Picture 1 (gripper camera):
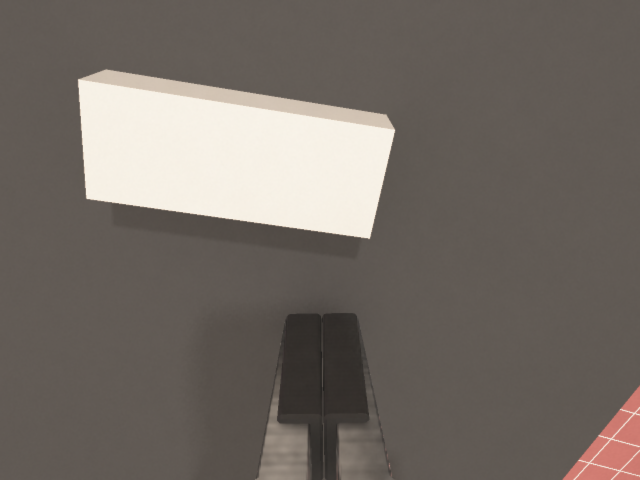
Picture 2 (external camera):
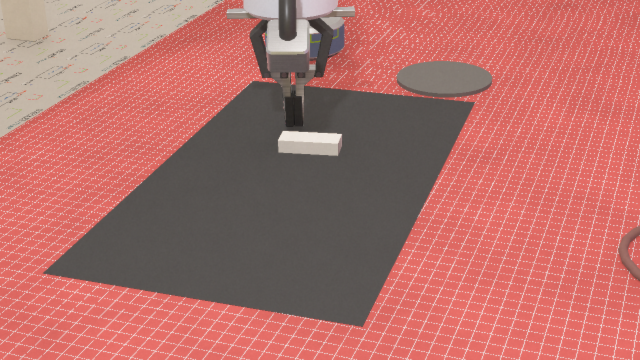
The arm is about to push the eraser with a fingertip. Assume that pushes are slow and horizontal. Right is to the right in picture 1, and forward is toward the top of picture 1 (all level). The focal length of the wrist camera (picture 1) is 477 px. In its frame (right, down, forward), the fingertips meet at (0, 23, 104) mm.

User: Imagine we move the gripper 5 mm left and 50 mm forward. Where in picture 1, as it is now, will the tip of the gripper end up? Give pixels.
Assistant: (295, 112)

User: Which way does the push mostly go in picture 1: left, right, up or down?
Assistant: up

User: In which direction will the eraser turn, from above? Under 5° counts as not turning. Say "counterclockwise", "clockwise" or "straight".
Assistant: counterclockwise
